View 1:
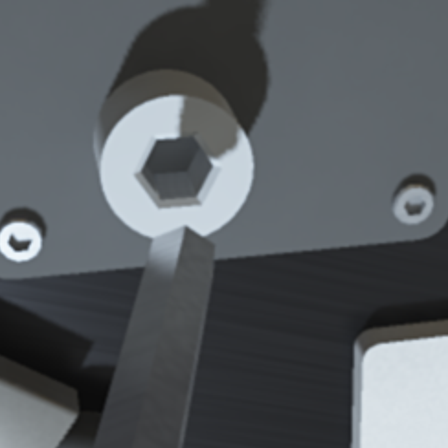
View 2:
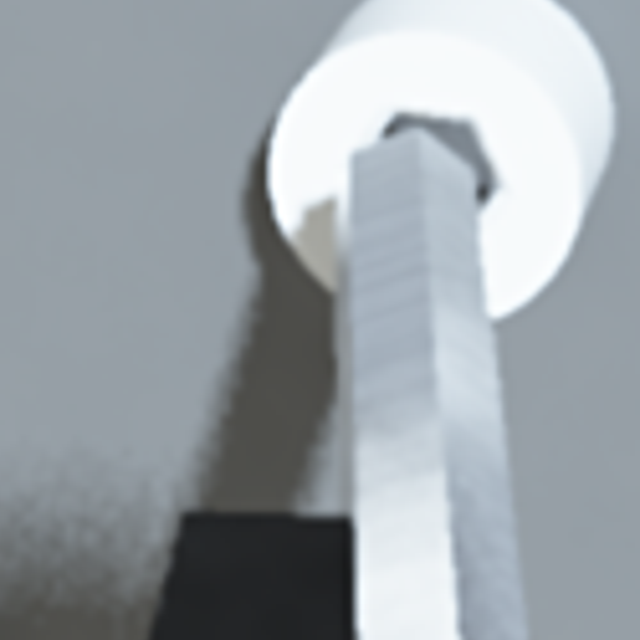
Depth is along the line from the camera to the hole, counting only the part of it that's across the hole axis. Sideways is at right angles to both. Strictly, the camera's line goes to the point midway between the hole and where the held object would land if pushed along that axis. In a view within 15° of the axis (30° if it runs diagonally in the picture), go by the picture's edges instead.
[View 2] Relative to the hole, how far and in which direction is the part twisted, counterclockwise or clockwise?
It's twisted 23° counterclockwise.
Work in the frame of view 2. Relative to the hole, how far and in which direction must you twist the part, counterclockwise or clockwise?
Twist it 23° clockwise.
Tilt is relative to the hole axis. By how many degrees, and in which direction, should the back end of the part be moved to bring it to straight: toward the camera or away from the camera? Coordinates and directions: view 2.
7°, away from the camera
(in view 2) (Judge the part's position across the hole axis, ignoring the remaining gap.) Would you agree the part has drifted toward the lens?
Yes
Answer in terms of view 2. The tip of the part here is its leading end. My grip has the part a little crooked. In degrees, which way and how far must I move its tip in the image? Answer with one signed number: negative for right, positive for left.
-12°
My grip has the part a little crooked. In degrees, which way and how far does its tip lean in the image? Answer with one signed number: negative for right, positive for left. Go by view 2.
12°
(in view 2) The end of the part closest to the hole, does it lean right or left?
It leans left.
